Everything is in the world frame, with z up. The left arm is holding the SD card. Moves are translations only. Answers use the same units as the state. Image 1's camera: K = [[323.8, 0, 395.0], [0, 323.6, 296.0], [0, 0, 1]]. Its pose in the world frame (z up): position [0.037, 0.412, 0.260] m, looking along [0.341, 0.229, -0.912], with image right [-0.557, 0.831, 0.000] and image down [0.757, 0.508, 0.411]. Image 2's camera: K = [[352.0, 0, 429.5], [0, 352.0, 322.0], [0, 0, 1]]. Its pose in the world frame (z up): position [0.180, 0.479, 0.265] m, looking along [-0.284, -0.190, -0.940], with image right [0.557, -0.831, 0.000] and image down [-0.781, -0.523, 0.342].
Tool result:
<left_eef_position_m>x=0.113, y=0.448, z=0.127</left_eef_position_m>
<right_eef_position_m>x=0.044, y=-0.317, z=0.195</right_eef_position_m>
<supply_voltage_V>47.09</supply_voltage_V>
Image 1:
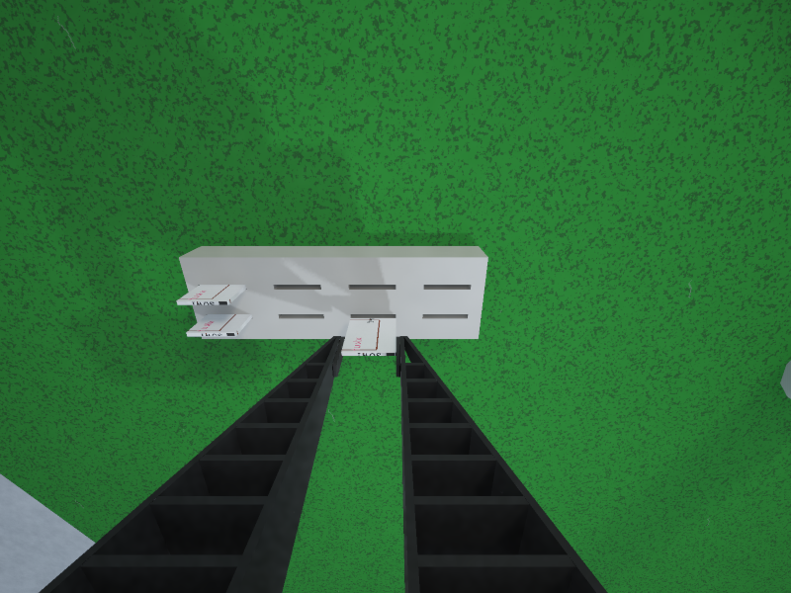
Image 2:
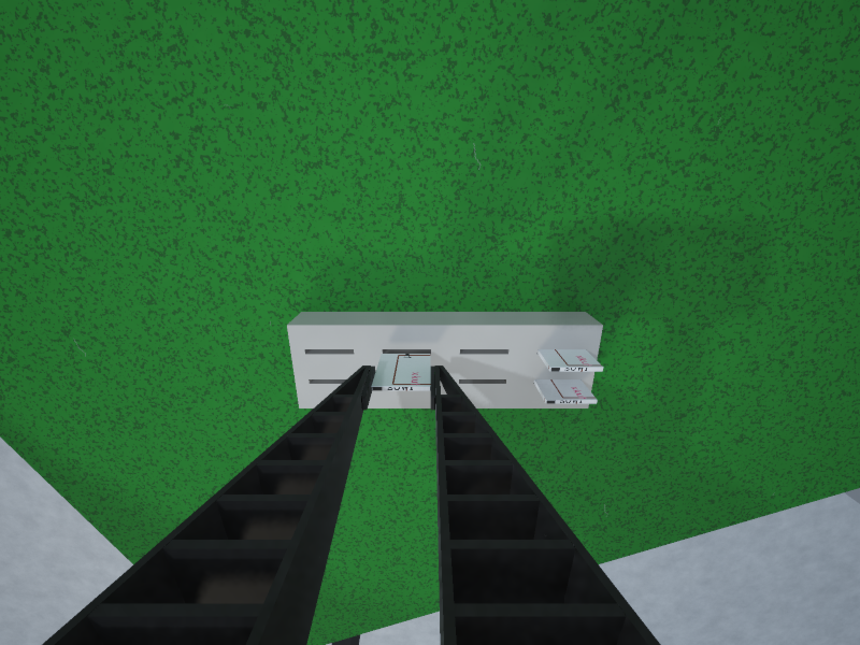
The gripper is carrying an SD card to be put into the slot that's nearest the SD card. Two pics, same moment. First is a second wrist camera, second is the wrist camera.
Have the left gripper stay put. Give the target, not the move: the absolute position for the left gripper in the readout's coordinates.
x=0.113, y=0.448, z=0.127
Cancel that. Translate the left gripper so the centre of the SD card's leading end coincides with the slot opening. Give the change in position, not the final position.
x=0.000, y=0.000, z=-0.004
